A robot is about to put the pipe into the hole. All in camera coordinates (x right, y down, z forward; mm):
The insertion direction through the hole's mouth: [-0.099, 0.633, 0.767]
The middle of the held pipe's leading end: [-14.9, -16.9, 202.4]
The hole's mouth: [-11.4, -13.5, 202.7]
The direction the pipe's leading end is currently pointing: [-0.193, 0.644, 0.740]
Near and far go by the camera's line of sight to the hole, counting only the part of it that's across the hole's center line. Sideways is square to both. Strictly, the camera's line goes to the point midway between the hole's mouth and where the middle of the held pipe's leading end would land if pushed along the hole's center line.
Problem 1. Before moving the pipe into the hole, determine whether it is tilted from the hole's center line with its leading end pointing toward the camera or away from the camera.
Toward

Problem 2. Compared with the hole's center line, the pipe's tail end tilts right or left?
Right

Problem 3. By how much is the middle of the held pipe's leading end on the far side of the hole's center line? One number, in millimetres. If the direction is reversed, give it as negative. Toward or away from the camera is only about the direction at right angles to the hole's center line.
2.5

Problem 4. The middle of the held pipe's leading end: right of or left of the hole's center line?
Left
